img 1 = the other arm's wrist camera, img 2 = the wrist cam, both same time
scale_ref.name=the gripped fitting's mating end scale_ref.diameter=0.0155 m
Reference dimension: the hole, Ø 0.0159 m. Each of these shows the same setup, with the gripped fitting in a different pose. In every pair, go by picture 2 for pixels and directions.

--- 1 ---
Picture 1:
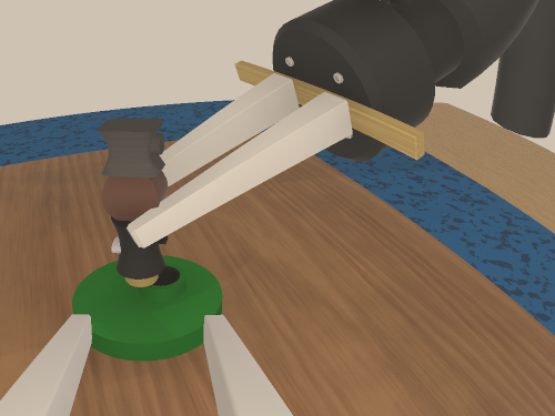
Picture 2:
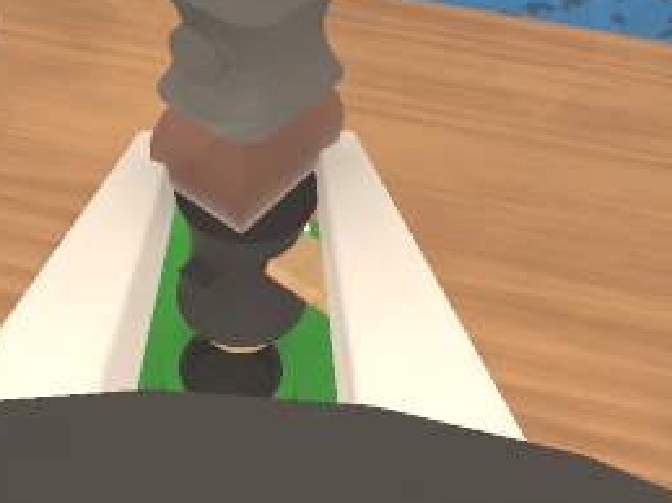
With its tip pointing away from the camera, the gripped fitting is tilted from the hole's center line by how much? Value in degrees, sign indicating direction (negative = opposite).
0

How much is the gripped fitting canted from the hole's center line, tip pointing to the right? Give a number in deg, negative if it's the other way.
1
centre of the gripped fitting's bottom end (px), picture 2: (240, 316)
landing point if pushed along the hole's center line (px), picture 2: (240, 319)
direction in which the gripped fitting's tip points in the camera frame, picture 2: [-0.05, 0.79, 0.62]

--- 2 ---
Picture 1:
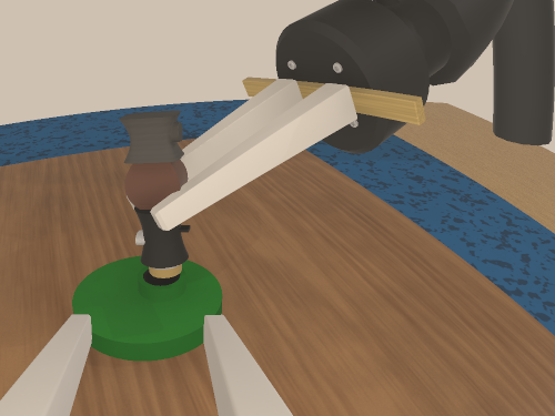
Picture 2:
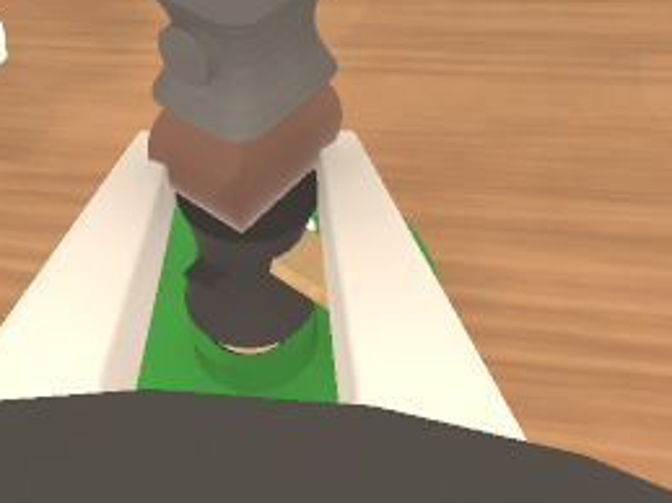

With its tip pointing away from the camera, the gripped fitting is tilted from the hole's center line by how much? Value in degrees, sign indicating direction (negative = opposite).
1

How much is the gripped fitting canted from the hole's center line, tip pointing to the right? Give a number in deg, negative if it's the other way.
-6
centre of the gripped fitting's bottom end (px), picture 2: (250, 317)
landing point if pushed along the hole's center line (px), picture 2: (251, 323)
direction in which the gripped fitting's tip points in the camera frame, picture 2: [0.00, 0.79, 0.61]

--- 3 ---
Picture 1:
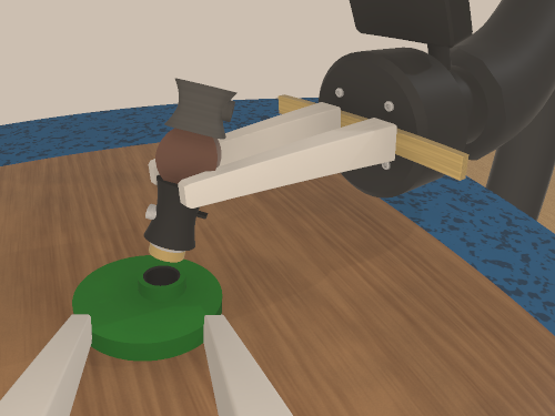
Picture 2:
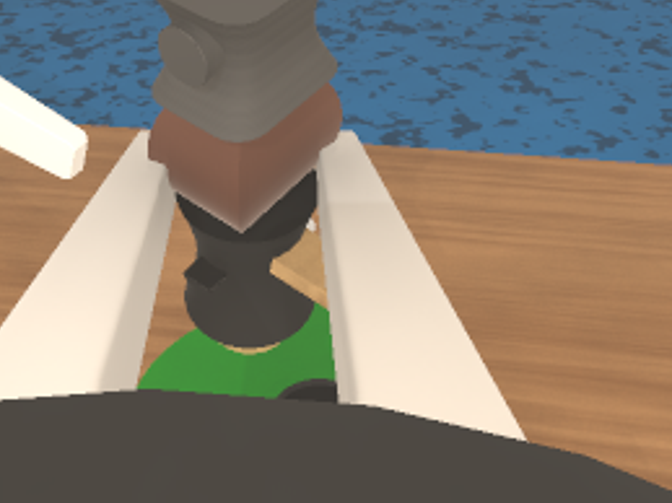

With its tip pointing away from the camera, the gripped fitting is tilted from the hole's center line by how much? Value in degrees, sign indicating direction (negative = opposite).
17

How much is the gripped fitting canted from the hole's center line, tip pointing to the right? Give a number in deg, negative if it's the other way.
-1
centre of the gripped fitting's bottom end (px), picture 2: (250, 317)
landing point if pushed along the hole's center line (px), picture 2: (253, 401)
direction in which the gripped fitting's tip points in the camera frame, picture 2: [0.00, 0.79, 0.61]

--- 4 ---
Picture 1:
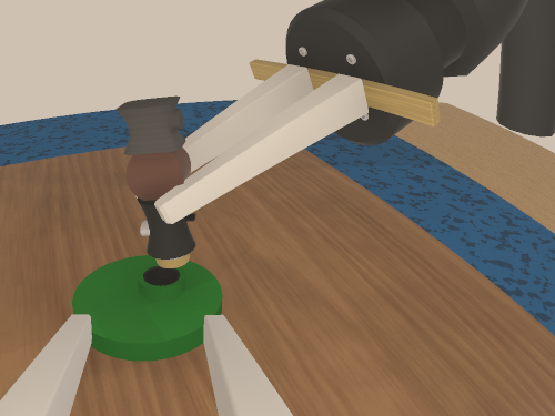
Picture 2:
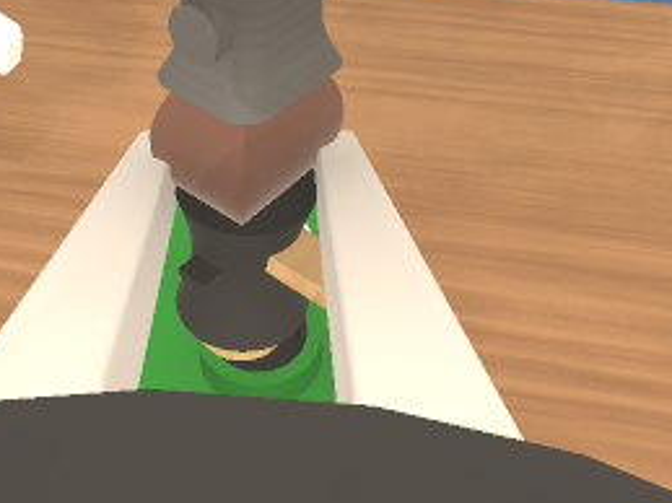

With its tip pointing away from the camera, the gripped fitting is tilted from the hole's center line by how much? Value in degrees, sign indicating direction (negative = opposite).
-4

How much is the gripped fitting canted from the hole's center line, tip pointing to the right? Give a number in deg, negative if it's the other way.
-4
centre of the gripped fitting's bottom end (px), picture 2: (241, 325)
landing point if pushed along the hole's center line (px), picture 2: (243, 354)
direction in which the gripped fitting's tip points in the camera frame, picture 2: [-0.04, 0.83, 0.55]

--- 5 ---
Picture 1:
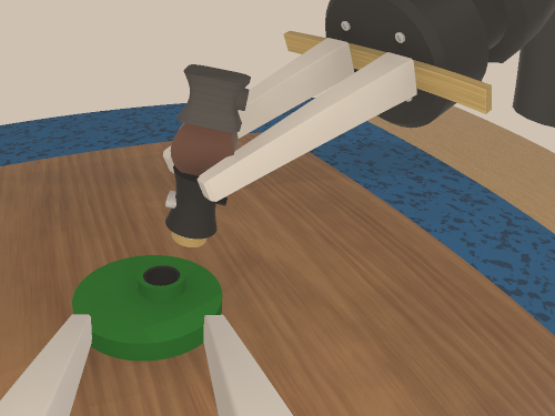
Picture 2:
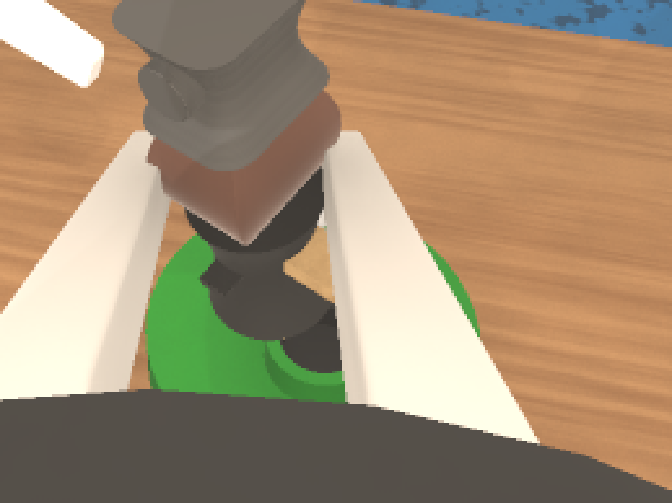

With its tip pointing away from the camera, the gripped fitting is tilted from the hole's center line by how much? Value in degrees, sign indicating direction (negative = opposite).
8

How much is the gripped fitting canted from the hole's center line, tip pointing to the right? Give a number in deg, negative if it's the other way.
8
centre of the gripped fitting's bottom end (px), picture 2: (276, 302)
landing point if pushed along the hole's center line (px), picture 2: (271, 375)
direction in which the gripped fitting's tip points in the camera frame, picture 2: [0.11, 0.71, 0.69]
